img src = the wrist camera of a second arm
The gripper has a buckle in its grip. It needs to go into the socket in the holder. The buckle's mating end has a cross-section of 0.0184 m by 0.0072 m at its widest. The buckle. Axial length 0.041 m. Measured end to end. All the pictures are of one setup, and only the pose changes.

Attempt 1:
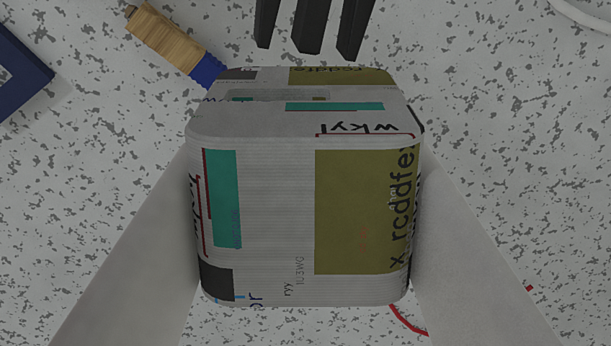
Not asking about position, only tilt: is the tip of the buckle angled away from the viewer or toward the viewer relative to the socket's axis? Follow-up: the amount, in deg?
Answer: Away, 5.5°

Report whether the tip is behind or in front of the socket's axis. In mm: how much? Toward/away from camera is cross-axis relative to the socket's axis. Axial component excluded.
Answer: In front, 4 mm
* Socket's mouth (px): (277, 94)
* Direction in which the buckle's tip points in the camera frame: [-0.21, 0.85, 0.49]

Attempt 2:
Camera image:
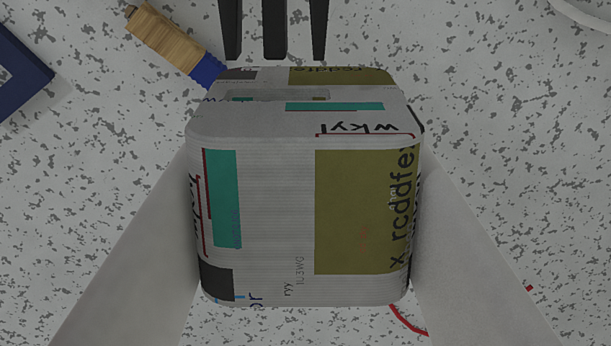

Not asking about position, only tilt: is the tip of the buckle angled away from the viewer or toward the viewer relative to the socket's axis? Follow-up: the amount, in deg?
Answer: 0.0°

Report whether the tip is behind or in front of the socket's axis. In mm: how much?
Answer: In front, 2 mm
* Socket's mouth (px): (277, 94)
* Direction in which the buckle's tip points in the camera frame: [0.00, 0.91, 0.42]

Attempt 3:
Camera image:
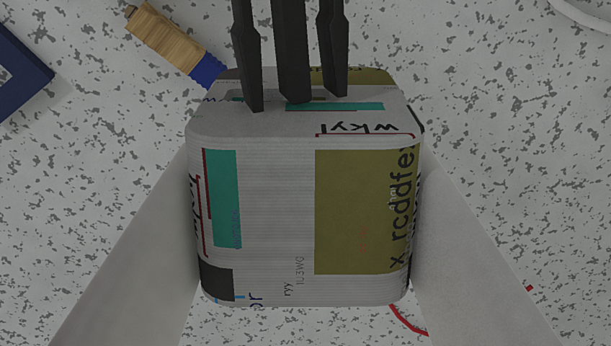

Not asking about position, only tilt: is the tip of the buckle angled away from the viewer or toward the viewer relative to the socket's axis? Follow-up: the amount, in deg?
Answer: Away, 2.2°

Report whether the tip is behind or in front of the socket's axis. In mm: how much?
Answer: In front, 6 mm
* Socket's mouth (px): (277, 94)
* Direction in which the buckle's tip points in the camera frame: [0.07, 0.89, 0.45]

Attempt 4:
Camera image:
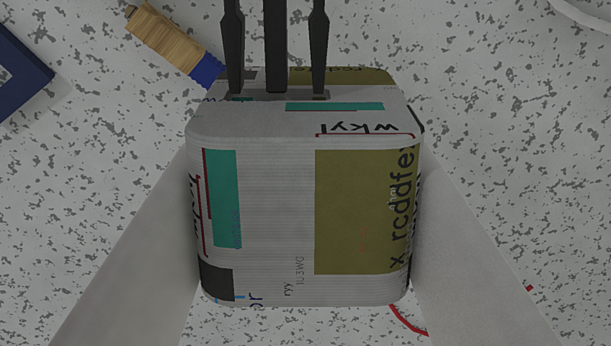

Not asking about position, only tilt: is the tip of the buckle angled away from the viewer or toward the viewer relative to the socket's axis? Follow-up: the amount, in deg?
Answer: 0.0°

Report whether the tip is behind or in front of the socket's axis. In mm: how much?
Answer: 0 mm
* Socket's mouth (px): (277, 94)
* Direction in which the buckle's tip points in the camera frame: [0.00, 0.91, 0.42]

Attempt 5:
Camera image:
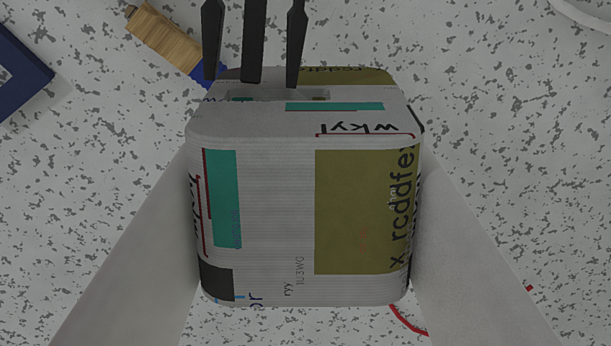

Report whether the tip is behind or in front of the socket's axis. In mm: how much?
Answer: Behind, 3 mm
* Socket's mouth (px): (277, 94)
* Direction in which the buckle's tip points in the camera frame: [-0.11, 0.91, 0.41]
